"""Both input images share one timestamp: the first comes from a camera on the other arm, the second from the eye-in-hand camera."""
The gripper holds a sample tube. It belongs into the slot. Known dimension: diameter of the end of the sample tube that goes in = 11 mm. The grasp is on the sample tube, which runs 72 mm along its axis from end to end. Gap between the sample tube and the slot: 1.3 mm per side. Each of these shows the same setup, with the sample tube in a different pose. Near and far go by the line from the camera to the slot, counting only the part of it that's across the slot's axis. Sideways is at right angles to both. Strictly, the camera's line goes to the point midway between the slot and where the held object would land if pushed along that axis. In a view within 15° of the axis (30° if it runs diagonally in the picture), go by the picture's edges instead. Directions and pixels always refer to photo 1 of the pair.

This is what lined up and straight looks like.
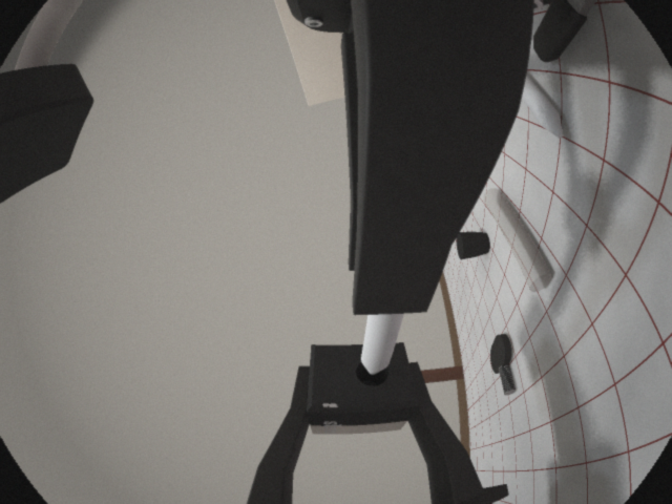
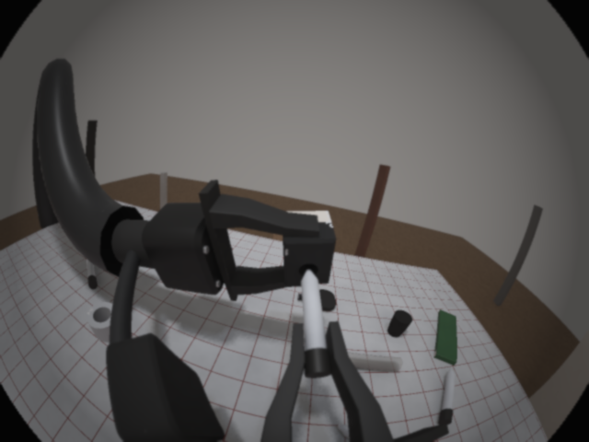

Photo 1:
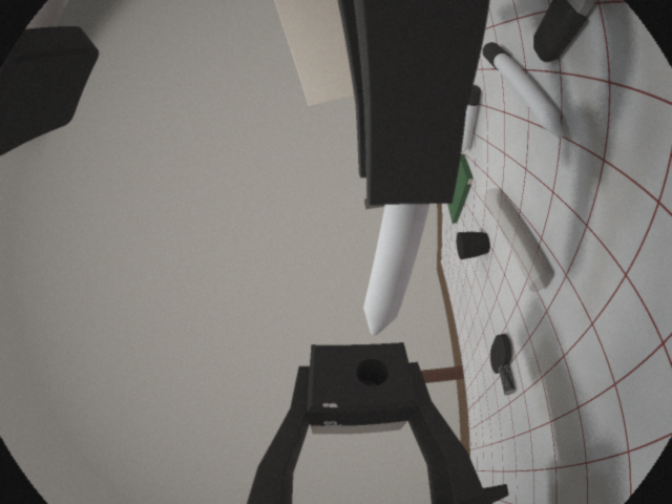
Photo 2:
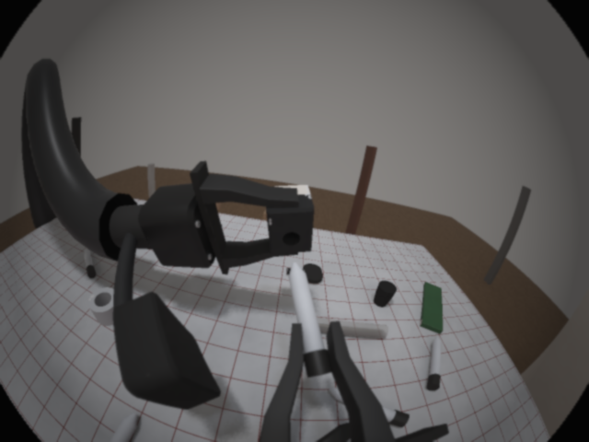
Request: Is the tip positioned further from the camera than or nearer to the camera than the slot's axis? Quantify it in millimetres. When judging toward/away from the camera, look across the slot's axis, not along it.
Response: 0.8 mm nearer
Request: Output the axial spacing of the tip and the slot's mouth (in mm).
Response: 26.6

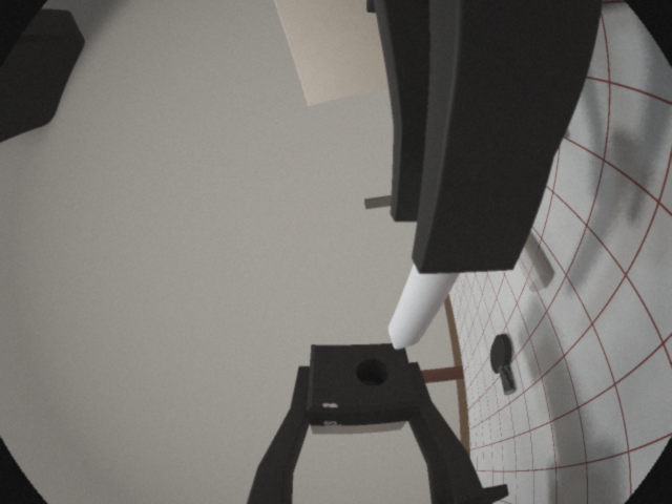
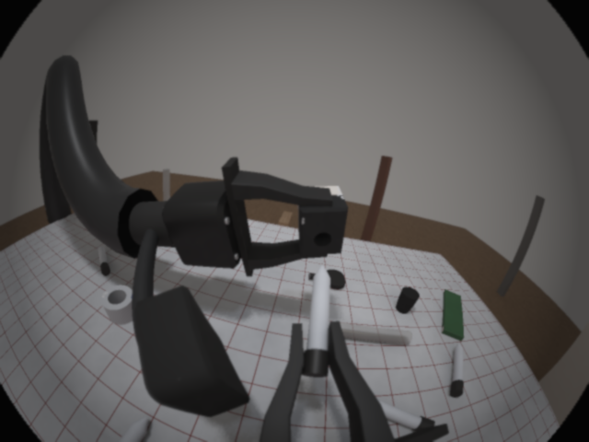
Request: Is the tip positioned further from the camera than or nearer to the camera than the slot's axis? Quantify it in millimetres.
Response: 0.5 mm nearer
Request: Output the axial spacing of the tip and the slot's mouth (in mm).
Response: 22.0

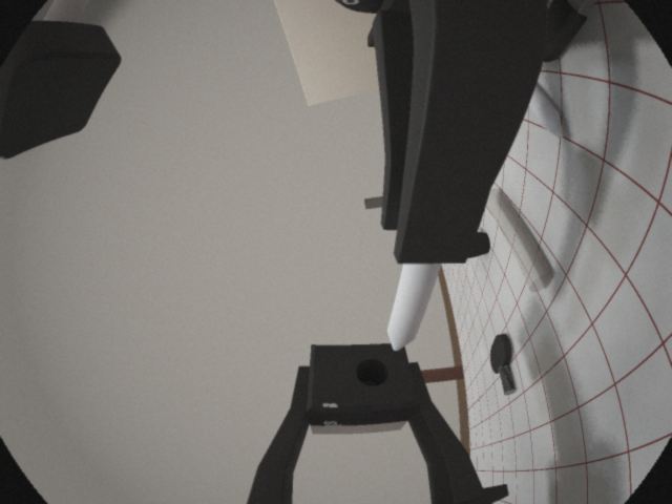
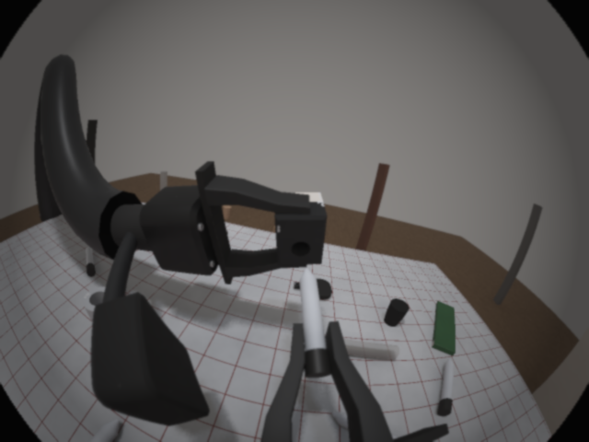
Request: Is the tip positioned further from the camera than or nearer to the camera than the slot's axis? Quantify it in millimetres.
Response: 6.7 mm further
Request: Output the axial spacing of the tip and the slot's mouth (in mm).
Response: 11.4
